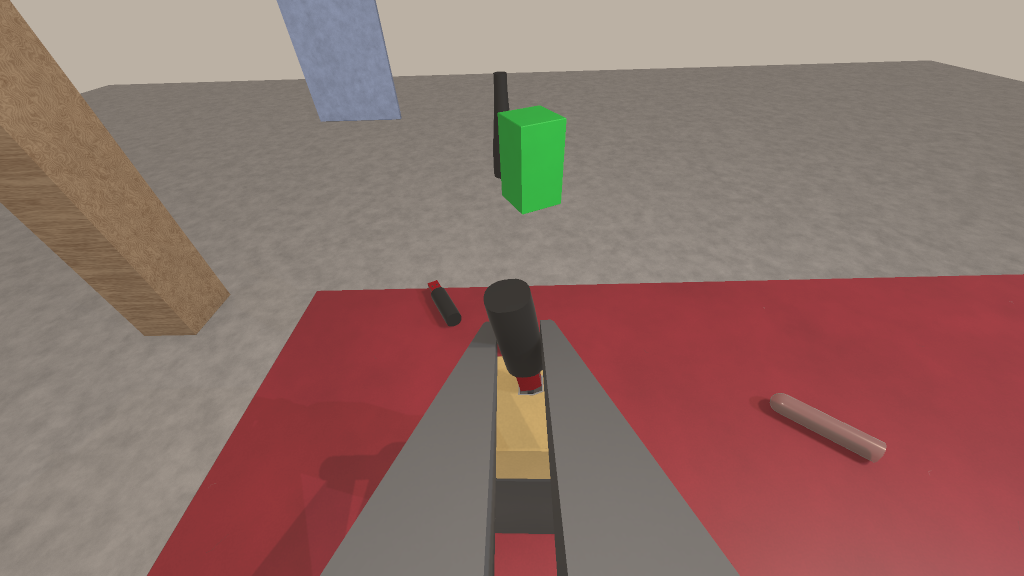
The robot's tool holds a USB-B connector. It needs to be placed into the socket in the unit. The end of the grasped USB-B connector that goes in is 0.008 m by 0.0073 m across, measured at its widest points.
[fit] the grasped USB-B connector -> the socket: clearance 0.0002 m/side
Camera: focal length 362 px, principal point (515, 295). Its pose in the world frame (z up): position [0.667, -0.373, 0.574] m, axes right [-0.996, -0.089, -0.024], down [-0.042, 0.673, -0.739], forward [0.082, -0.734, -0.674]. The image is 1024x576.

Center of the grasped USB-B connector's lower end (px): (530, 380)
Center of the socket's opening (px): (530, 383)
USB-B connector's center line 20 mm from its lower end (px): (521, 348)
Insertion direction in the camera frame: [0.02, 0.74, 0.67]
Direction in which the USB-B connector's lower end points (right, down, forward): [0.17, 0.66, 0.73]
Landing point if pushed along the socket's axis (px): (530, 383)
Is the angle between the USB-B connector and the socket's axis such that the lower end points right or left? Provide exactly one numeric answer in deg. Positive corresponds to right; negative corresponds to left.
8
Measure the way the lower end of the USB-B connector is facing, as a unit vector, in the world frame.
[-0.13, -0.11, -0.98]
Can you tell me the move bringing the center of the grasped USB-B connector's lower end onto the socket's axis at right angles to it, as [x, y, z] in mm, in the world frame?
[0.0, 0.0, 0.0]
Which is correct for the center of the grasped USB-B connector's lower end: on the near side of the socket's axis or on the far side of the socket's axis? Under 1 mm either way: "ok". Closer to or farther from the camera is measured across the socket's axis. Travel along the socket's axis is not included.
ok
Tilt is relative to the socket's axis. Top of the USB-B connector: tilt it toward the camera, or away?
Away
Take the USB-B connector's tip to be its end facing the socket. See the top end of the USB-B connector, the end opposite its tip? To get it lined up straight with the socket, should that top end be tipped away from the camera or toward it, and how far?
Away from the camera, 6 degrees.
